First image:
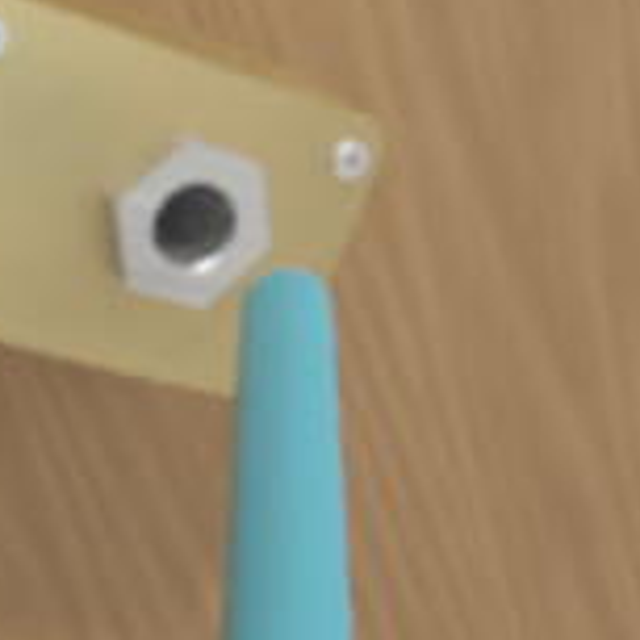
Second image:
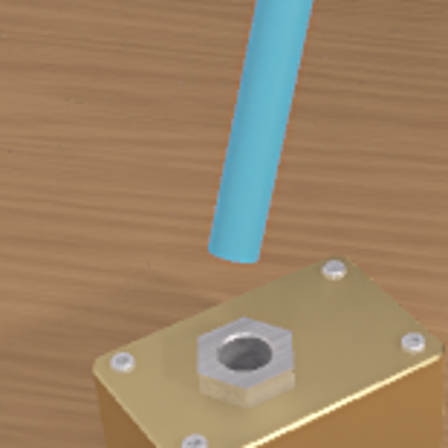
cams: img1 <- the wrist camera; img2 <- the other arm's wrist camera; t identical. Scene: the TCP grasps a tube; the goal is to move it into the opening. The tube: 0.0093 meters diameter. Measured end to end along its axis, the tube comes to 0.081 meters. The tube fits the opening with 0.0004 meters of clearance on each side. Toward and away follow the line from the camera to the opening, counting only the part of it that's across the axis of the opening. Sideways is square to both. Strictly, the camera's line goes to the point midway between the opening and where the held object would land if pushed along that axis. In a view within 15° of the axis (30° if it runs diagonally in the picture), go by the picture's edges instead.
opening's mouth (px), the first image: (195, 227)
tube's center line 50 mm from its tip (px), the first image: (285, 574)
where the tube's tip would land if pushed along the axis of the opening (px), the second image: (241, 350)
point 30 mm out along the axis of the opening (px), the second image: (233, 223)
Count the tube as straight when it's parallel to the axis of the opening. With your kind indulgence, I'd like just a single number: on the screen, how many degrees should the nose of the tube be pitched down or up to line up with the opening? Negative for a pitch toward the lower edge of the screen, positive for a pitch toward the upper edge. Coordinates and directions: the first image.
-18°
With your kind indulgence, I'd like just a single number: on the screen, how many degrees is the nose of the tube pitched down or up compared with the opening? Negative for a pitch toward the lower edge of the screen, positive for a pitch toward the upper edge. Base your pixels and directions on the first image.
+18°
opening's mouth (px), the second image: (245, 352)
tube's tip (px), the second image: (232, 253)
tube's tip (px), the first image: (285, 310)
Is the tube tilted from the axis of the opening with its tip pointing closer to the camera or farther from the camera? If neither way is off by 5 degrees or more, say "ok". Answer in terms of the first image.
farther
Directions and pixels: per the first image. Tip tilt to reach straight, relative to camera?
20° toward the camera.
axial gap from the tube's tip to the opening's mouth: 22.9 mm
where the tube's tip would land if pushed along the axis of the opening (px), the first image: (194, 234)
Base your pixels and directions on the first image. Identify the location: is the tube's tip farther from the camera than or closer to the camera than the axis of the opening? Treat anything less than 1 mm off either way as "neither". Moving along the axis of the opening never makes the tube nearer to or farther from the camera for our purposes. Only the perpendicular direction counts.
neither
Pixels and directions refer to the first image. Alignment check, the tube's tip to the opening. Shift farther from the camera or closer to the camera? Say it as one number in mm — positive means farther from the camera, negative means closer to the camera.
-0.6
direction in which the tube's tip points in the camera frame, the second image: [-0.22, 0.89, 0.40]
